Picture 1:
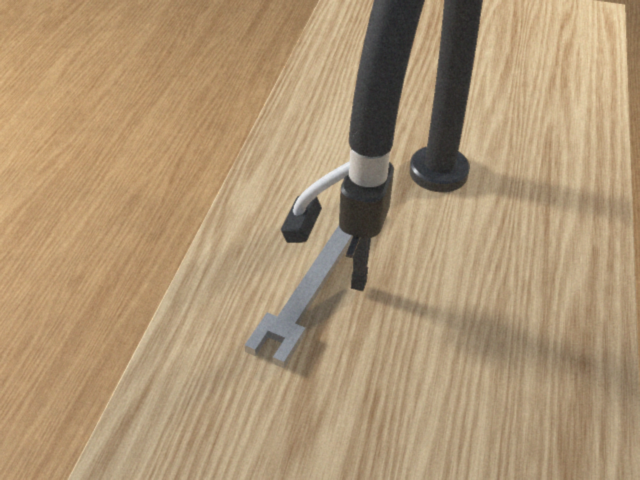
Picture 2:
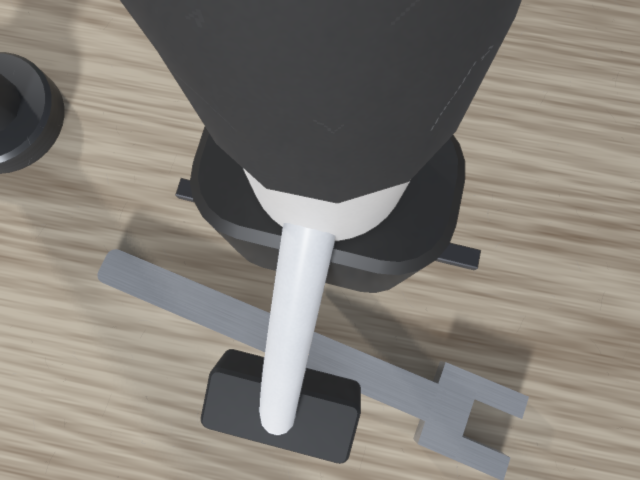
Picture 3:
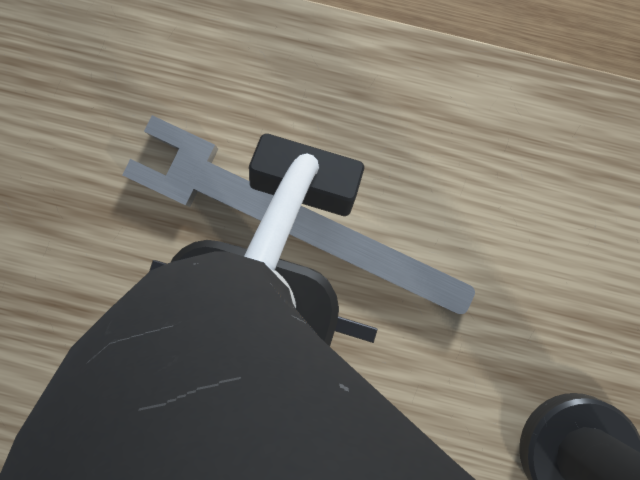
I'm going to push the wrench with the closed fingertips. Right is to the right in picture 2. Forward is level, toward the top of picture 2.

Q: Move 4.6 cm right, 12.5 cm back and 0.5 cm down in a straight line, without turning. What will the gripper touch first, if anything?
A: The wrench
